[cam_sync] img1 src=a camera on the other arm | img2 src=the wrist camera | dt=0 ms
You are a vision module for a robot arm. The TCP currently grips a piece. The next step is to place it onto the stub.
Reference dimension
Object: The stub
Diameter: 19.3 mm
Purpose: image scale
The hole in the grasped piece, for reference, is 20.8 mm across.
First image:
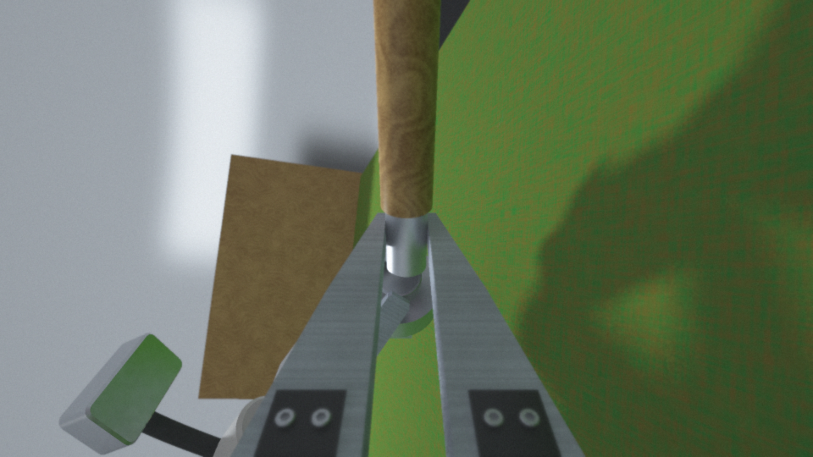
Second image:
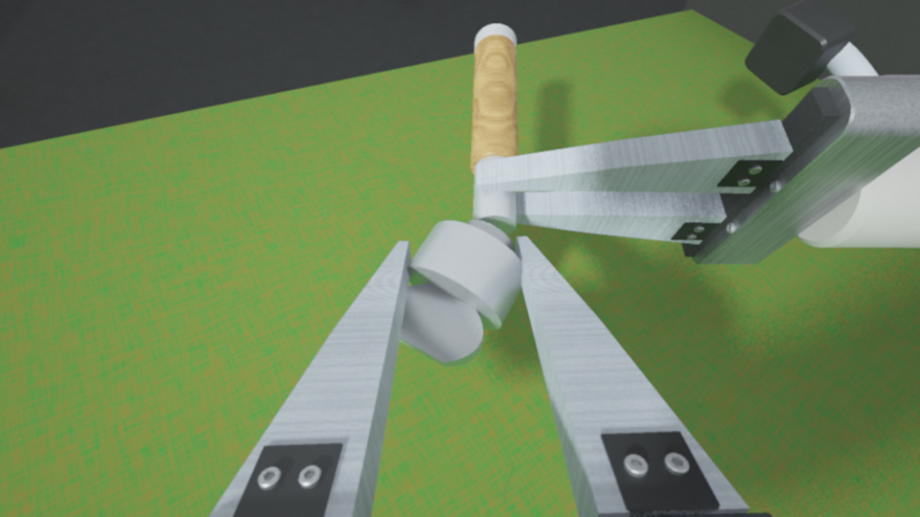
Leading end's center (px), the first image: (398, 274)
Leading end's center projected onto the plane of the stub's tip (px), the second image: (489, 222)
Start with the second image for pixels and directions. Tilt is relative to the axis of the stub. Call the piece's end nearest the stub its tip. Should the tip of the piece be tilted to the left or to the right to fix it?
The tip should be tilted to the left.
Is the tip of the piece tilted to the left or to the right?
The tip is tilted to the right.
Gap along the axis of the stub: 7.9 mm
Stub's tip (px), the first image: (406, 264)
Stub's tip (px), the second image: (494, 227)
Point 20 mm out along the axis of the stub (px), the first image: (406, 296)
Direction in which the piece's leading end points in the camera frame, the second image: [0.49, -0.79, 0.36]
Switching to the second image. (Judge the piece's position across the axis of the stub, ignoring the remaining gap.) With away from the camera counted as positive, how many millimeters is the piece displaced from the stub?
-4.2 mm
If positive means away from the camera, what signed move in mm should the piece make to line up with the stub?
+4.2 mm
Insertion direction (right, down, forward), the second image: [0.04, -0.90, 0.43]
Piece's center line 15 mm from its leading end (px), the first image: (399, 286)
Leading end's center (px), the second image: (489, 237)
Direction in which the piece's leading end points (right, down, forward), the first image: [-0.01, -0.53, -0.85]
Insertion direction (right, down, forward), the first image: [0.00, -0.86, -0.51]
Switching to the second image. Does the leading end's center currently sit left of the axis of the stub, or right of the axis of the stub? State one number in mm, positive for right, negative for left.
-2.1
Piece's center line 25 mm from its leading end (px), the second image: (460, 285)
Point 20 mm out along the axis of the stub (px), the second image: (494, 267)
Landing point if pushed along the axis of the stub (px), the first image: (398, 262)
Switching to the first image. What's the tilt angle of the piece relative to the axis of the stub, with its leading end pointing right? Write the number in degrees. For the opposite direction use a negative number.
-1
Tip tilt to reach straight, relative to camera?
27° away from the camera.
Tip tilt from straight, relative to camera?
27° toward the camera.
